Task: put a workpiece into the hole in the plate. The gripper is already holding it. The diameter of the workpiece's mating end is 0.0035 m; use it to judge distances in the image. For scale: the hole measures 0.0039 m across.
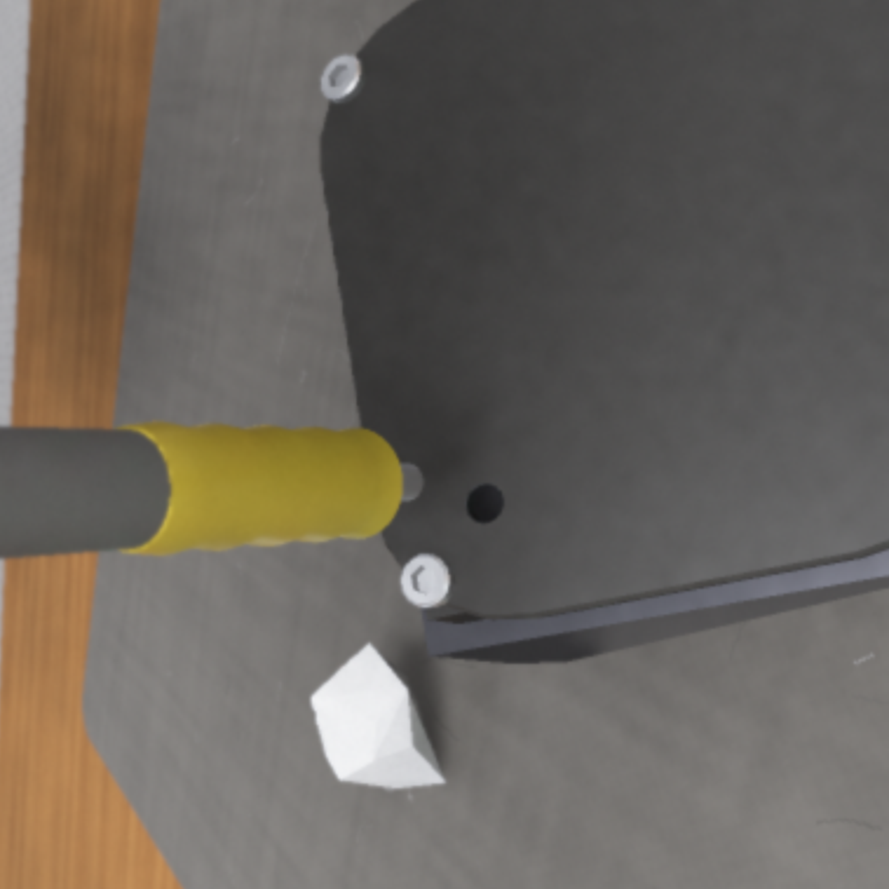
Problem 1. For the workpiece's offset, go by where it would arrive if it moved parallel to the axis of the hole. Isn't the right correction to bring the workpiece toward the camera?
Yes
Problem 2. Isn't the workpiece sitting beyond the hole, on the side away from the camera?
Yes
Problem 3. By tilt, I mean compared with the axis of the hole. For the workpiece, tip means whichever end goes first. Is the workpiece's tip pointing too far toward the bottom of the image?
No
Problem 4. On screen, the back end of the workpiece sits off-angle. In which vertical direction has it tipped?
Down
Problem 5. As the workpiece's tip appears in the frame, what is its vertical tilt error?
Tip tilted up
